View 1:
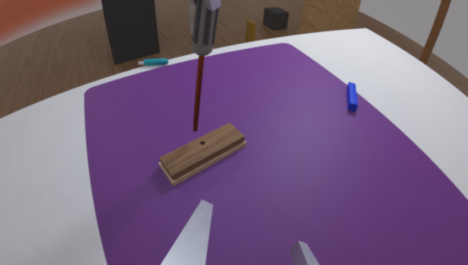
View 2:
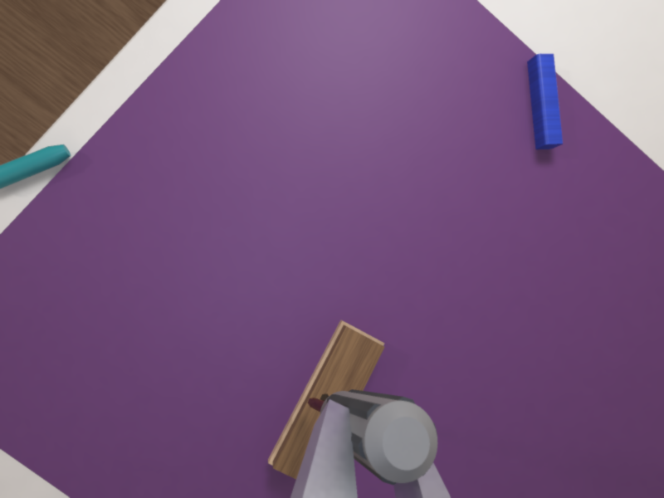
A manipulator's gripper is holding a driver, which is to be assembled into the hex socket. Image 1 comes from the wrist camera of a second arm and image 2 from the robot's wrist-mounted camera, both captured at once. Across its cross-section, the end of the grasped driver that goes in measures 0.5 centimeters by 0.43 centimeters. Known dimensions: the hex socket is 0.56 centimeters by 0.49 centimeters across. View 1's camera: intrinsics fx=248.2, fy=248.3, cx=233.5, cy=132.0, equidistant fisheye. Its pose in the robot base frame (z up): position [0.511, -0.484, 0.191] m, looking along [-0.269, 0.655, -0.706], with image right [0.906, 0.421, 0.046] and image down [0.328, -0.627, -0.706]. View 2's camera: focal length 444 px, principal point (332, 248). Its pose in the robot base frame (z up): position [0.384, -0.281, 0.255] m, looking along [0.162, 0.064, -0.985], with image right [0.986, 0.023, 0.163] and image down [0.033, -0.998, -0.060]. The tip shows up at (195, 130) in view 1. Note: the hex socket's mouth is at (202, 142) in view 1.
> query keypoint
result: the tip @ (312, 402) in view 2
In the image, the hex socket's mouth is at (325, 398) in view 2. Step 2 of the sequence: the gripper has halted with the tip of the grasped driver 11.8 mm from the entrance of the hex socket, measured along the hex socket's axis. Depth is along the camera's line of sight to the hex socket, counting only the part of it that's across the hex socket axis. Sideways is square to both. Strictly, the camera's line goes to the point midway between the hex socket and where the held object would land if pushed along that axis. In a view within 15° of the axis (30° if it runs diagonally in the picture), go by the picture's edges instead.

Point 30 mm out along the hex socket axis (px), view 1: (201, 120)
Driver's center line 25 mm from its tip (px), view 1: (196, 107)
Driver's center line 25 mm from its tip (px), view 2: (319, 405)
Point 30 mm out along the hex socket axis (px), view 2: (334, 415)
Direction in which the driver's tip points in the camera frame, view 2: [-0.18, 0.27, 0.95]
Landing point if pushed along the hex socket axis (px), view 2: (309, 396)
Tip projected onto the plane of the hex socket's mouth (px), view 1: (195, 139)
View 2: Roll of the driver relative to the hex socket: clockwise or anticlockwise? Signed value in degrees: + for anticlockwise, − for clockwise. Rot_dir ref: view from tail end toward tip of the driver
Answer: 2
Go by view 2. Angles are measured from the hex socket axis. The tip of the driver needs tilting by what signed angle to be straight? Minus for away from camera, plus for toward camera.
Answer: +10°
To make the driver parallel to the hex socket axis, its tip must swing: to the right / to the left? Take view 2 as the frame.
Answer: Right
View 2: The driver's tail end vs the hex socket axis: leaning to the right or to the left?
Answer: Right
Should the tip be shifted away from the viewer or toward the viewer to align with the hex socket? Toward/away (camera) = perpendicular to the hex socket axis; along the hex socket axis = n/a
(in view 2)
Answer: Away
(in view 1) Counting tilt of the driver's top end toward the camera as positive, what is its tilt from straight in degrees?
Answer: -10°
